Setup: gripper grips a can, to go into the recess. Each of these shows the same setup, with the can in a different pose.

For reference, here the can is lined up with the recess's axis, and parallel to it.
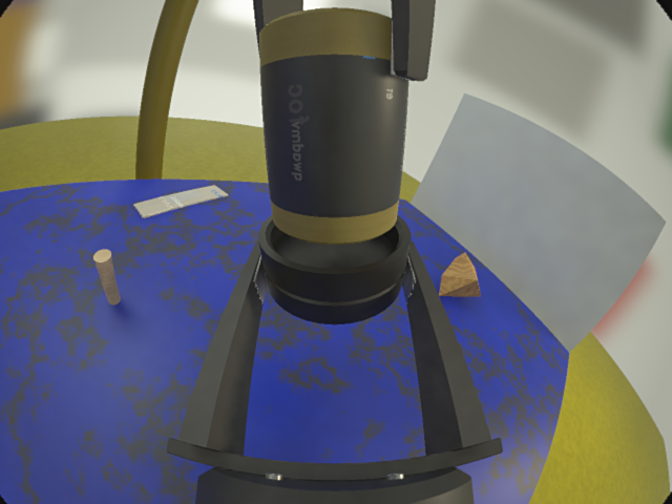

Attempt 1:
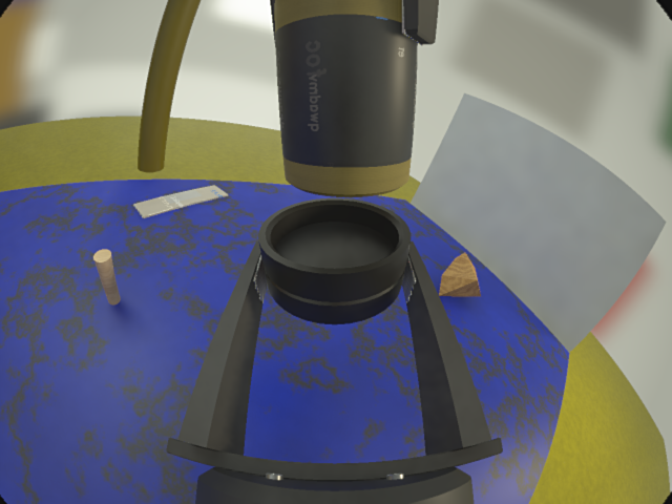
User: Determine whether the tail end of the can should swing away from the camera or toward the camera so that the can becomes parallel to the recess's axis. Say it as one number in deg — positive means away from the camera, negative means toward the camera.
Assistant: 2
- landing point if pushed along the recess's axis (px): (346,218)
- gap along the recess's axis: 22.2 mm

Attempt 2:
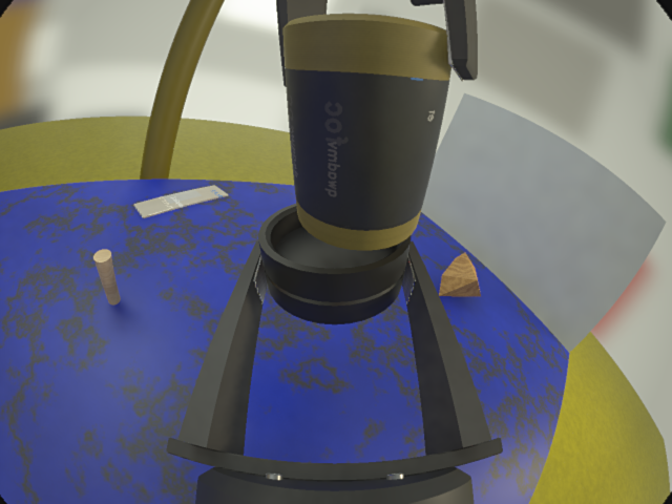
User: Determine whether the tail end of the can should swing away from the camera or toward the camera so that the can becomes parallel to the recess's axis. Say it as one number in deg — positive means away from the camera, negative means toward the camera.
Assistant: 12
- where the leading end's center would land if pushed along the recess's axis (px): (357,223)
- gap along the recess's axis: 6.8 mm

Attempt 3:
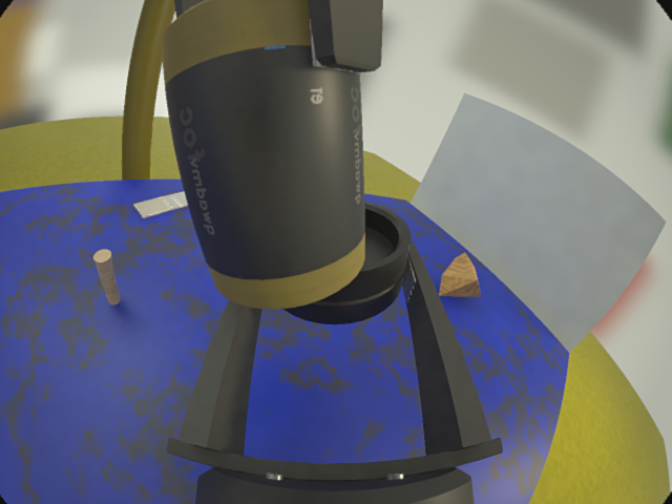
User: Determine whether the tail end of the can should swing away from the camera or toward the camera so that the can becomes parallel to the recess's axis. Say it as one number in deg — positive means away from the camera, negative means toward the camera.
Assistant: -3
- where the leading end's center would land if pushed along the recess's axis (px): (288,264)
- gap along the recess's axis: 2.2 mm

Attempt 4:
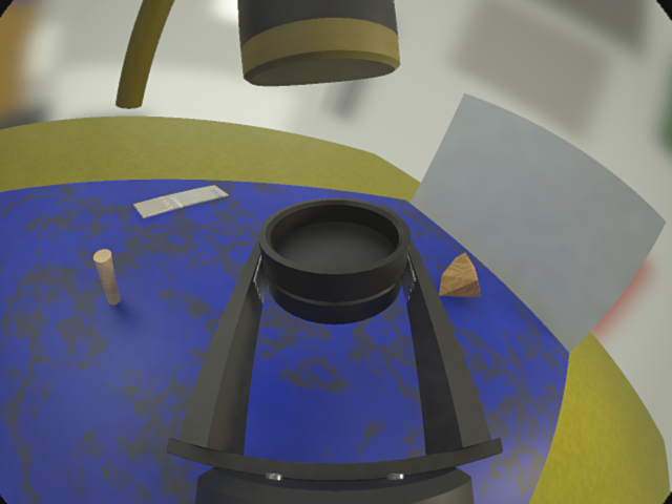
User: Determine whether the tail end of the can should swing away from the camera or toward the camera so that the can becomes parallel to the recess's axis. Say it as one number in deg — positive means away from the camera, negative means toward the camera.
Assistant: -4
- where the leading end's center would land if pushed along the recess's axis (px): (324,232)
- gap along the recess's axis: 66.5 mm

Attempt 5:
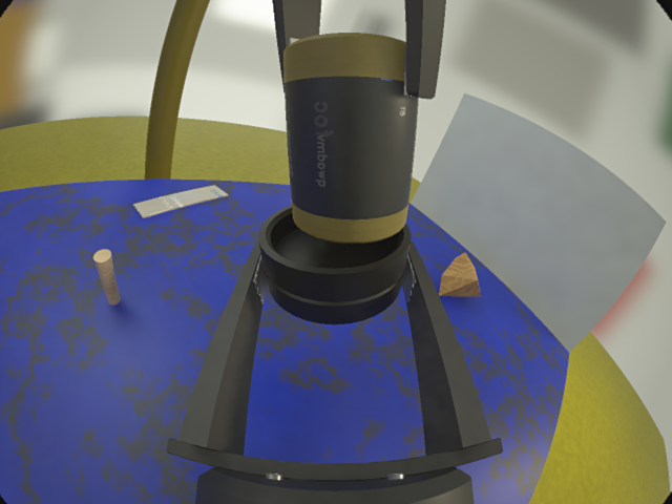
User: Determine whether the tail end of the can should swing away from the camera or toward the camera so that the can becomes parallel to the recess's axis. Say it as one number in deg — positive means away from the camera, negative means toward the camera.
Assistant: 0
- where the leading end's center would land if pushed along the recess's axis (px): (349,217)
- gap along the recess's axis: 0.3 mm
